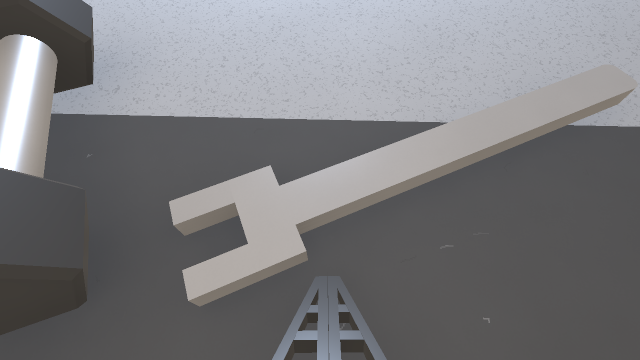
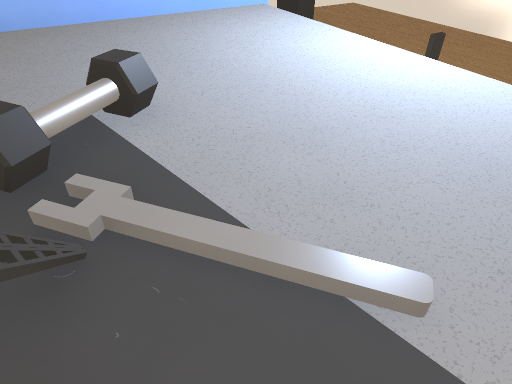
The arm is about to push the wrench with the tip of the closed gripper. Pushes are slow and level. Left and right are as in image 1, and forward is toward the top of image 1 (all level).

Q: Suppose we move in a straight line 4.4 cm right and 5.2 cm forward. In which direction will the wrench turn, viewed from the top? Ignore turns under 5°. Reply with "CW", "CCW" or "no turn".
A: no turn

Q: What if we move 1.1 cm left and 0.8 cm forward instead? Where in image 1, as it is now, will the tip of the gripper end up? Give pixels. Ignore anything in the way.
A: (302, 261)
